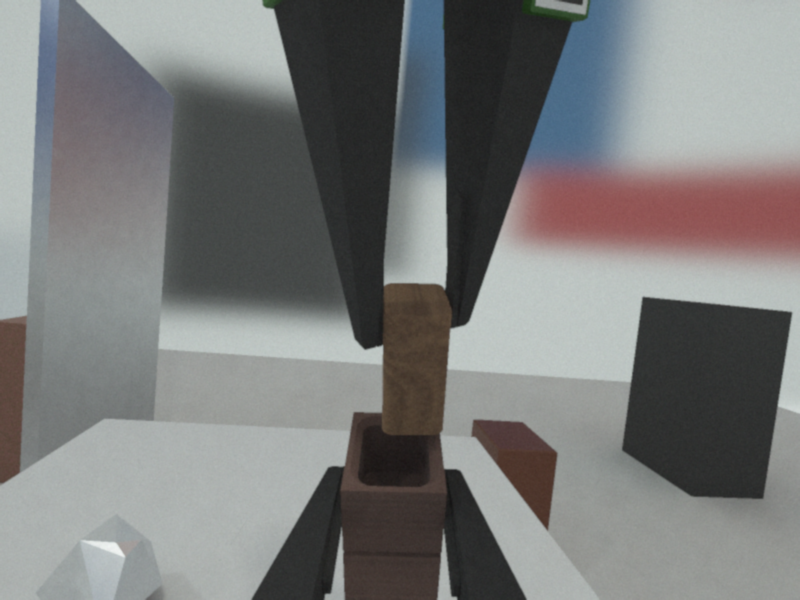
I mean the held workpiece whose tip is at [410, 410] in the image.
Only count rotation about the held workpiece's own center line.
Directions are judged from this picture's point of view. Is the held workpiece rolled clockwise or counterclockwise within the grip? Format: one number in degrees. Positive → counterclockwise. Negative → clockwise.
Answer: -27
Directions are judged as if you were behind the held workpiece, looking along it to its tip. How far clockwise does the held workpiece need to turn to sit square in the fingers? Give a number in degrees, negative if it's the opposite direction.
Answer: -27
